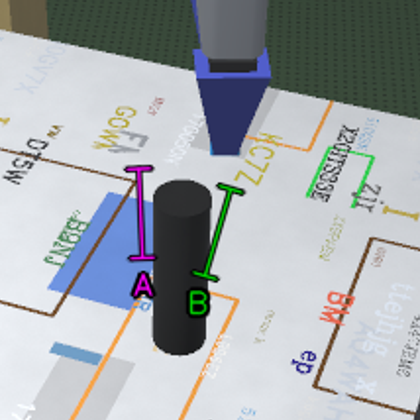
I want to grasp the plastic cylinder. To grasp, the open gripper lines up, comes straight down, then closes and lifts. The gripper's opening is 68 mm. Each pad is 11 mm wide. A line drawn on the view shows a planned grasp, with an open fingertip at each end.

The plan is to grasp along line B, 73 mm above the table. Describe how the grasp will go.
It slips out as the fingers close.
